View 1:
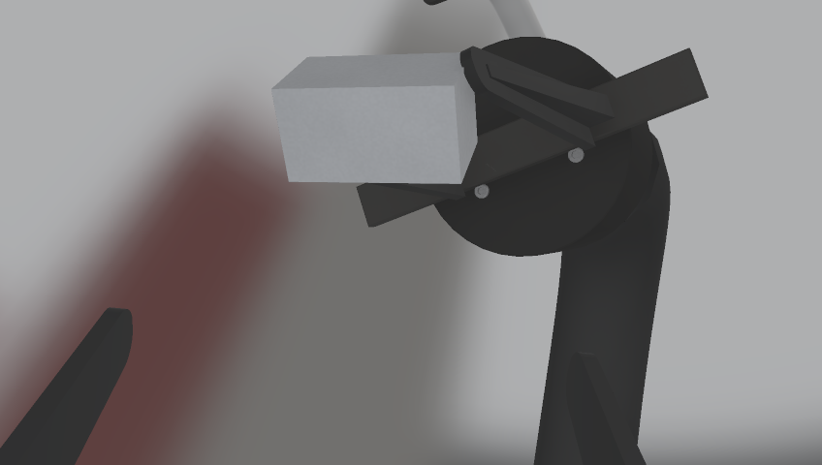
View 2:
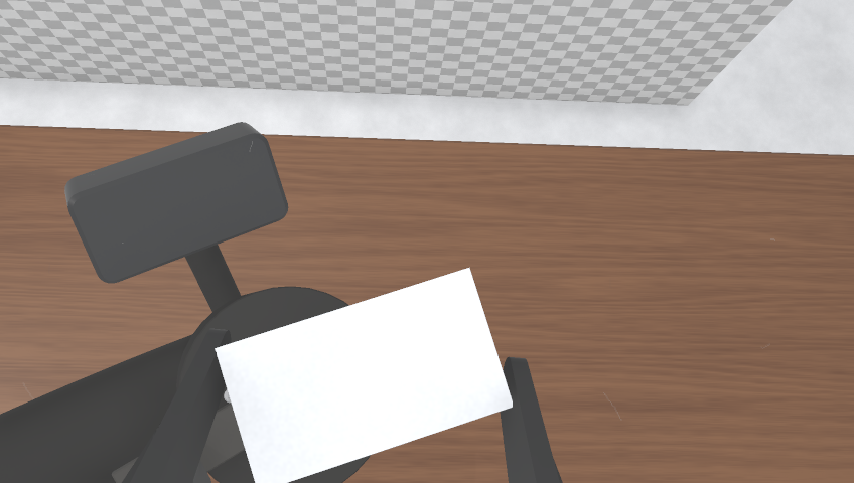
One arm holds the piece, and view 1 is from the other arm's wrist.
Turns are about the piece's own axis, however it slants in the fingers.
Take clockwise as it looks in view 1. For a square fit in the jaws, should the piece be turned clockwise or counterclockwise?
Counterclockwise

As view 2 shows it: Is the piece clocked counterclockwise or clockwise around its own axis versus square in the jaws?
Counterclockwise

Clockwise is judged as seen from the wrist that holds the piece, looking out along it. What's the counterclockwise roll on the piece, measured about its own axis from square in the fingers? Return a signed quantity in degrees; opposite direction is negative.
23.3

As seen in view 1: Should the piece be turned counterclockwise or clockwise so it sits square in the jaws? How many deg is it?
Counterclockwise, 23.3°
